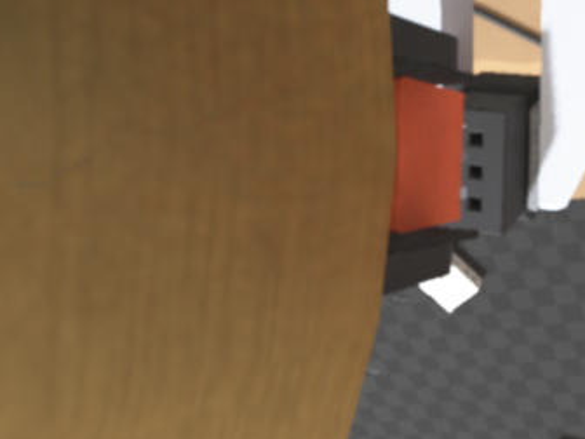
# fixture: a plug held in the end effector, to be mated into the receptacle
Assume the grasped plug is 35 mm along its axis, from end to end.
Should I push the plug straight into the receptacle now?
No. Swing the plug's tail end 15° down in the image, pivoting on its tip. Roll it 4° clockwise, as seen from its tail end. Move the plug 4.4 mm down in the image. Then slide it straight in.
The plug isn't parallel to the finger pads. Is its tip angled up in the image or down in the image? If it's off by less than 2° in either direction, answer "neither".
neither
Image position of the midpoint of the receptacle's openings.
x=475, y=171
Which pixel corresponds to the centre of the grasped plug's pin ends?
x=462, y=156
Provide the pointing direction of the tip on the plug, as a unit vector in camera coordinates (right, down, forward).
[0.28, -0.01, 0.96]
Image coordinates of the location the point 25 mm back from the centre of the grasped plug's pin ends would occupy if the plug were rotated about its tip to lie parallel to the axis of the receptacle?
x=396, y=208
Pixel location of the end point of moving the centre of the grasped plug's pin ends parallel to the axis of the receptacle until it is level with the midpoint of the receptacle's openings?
x=478, y=143
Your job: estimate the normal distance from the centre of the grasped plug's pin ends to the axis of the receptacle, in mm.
4.4 mm
